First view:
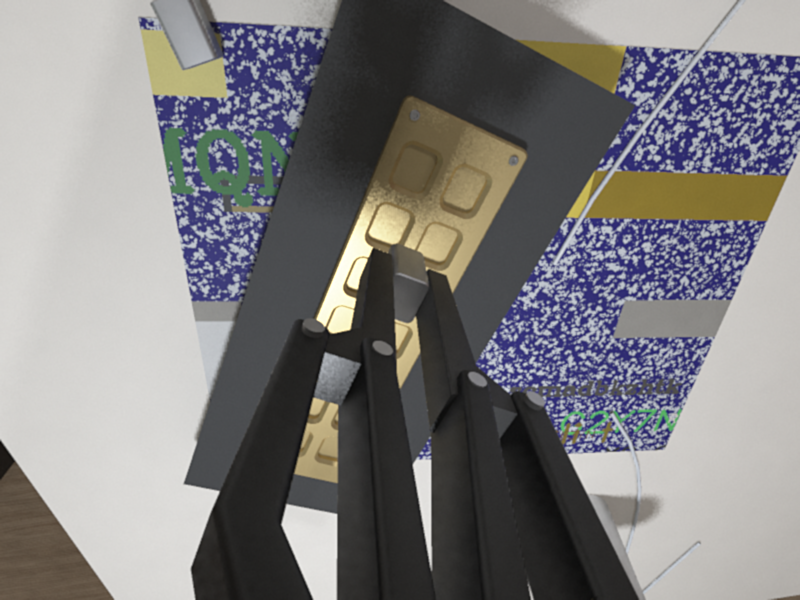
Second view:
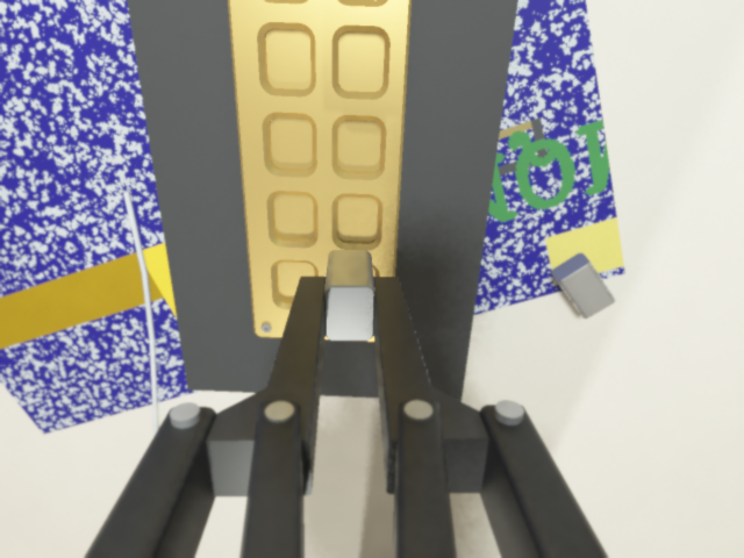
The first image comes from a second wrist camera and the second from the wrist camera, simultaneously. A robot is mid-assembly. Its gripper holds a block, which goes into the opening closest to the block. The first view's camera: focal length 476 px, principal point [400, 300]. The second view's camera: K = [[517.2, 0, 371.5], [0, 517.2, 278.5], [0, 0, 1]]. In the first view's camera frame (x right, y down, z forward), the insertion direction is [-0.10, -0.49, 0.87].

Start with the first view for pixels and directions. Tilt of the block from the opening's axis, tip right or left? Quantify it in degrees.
Right, 4 degrees
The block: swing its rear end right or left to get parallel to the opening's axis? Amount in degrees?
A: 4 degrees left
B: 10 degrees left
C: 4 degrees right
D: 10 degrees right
C
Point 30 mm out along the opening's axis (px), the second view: [352, 256]
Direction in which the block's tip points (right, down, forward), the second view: [-0.04, -0.42, 0.90]
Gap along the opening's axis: 40.0 mm
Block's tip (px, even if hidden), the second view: [349, 274]
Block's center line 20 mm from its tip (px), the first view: [402, 293]
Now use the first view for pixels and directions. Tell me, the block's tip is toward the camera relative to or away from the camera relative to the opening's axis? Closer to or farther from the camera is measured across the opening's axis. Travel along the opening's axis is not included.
Toward
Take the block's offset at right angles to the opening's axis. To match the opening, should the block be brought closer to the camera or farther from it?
Farther
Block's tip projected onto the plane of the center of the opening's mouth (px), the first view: [391, 226]
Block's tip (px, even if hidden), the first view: [400, 266]
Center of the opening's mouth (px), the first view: [389, 228]
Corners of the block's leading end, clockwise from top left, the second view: [329, 250], [370, 250], [369, 297], [330, 297]
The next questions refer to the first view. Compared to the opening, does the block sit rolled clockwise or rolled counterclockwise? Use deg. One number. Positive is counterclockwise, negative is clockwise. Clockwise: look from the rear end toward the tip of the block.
+1
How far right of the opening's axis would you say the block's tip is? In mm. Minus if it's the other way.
+0.8
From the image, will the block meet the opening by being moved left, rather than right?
Yes
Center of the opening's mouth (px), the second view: [357, 222]
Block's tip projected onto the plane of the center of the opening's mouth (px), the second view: [356, 226]
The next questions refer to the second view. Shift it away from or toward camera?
Toward
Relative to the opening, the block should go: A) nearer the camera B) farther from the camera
A
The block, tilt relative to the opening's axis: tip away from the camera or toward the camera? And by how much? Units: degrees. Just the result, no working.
Away, 2 degrees
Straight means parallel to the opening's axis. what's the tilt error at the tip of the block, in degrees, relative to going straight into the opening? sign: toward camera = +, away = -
-2°
